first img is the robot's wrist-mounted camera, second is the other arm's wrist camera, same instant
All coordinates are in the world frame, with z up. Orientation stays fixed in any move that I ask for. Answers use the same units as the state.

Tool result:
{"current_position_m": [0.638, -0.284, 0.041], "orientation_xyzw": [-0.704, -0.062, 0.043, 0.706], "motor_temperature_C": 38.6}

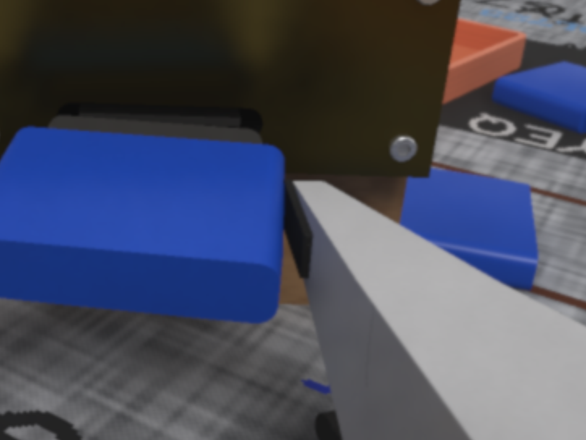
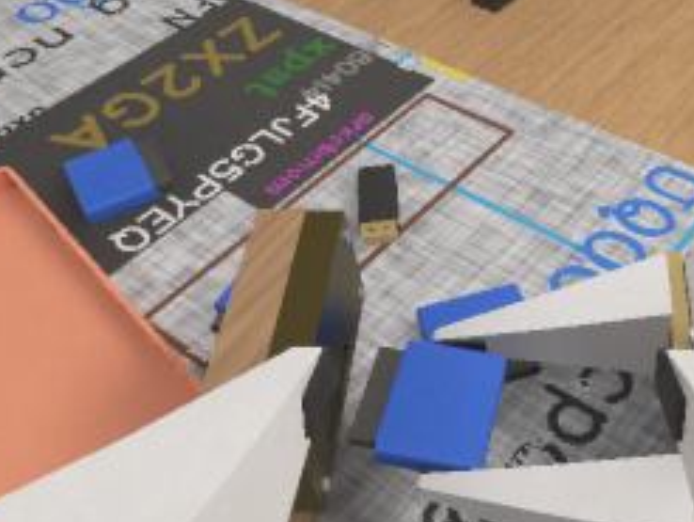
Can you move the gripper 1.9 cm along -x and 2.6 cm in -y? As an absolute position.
[0.619, -0.310, 0.041]
